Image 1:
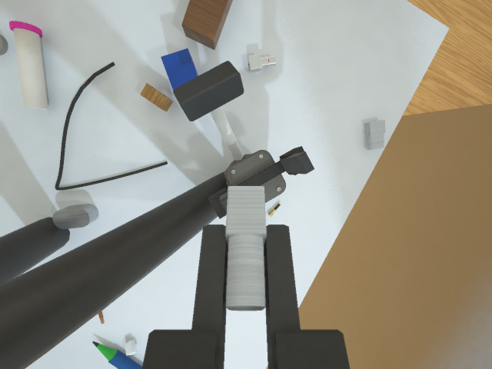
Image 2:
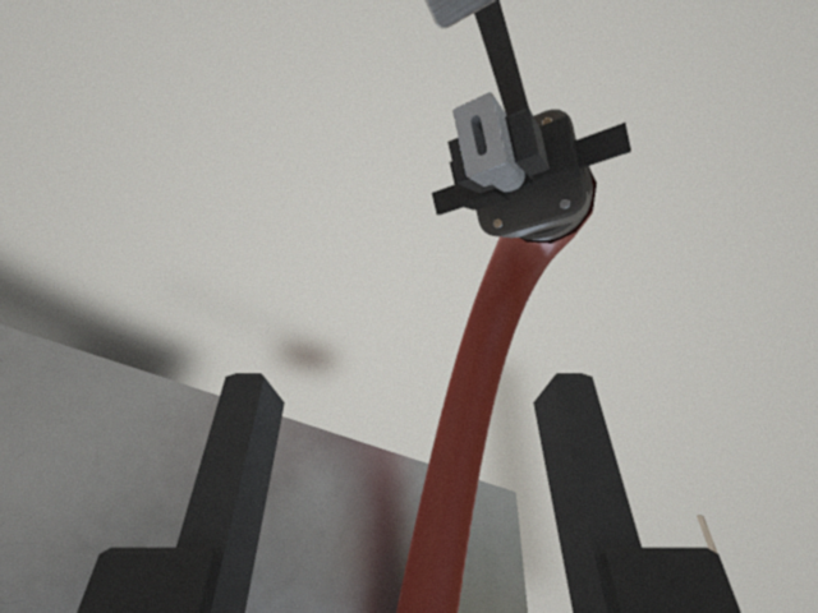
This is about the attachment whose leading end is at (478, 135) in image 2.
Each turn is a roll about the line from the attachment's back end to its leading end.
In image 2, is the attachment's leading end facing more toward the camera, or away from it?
Toward
